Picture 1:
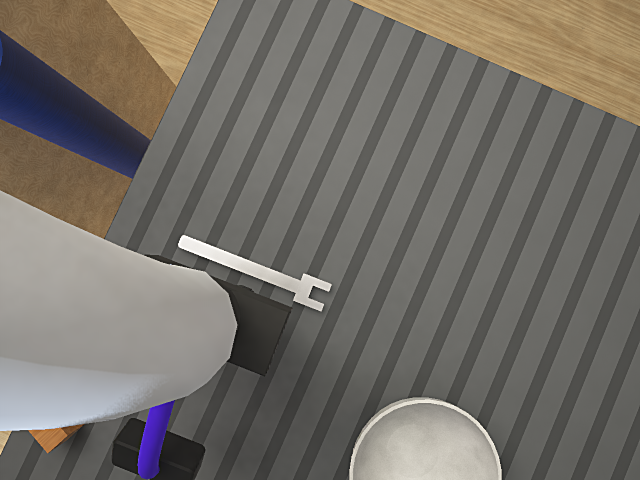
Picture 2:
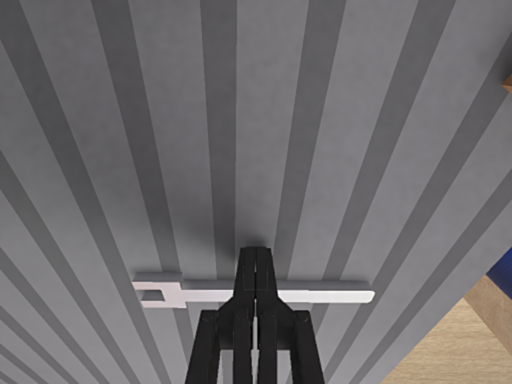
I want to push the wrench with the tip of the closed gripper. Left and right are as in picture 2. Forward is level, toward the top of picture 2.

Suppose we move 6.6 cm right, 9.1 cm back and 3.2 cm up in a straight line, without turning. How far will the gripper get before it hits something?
All the way
